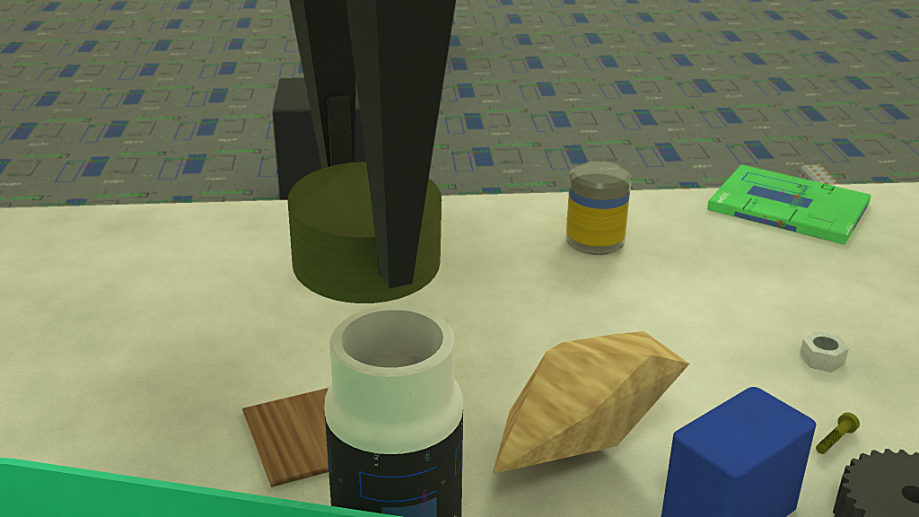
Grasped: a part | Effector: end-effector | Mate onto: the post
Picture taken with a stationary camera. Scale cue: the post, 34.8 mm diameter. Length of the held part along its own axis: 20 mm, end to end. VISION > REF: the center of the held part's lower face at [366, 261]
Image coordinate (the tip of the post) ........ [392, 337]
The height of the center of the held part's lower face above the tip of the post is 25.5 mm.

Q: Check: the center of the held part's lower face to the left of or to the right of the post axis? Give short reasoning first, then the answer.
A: Bottom at [366, 261], post at [392, 337]
Gap along the axis ≈ 25.5 mm
Pushed straight on, it lands at [369, 341]
Its miss has a component of 22.4 px left
Scale that way ≈ 3.6 px/mm
Offset = 22.4 / 3.6 = 6.2 mm
So: left
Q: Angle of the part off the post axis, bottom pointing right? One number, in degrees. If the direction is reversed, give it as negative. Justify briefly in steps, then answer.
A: Bottom at [366, 261]
10 mm back along its center line: [365, 229]
If it were straight, that would be at [365, 228]
The difference has a component of 0.6 px right
At about 3.87 px/mm, that's 0.6 / 3.87 = 0.2 mm
Its top leans asin(0.2 / 10) = 1° that way, so its bottom points left
So: -1
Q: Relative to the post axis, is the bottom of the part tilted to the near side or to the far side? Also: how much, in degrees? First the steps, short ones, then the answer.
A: If it were straight, the part would be seen about 60° from end-on
It's seen about 57° from end-on
Its top leans 60 - 57 = 3° to the near side, so its bottom points to the far side
So: 3° to the far side
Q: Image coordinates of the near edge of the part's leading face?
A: [367, 304]
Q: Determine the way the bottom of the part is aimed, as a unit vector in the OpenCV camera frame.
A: [-0.03, 0.84, 0.54]
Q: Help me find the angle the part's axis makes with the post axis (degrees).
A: 3
